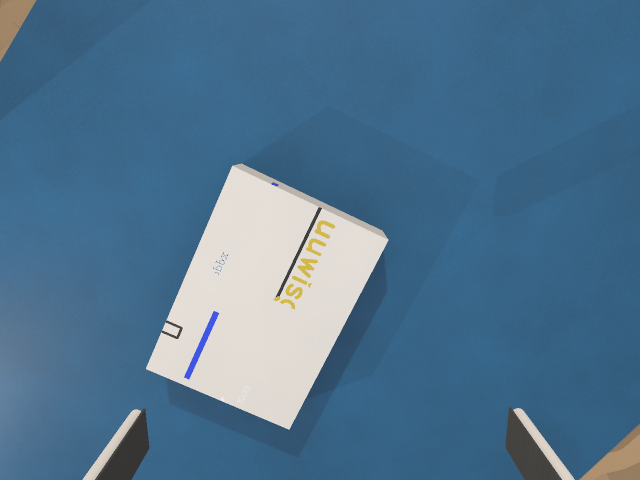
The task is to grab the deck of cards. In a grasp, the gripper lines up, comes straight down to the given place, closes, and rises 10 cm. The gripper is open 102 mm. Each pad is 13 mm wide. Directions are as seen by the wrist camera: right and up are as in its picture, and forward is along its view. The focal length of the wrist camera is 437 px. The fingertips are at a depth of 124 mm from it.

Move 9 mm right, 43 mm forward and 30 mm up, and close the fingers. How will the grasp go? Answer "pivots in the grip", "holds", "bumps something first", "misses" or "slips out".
bumps something first

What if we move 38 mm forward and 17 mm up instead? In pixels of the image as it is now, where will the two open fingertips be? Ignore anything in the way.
(187, 339) and (462, 337)
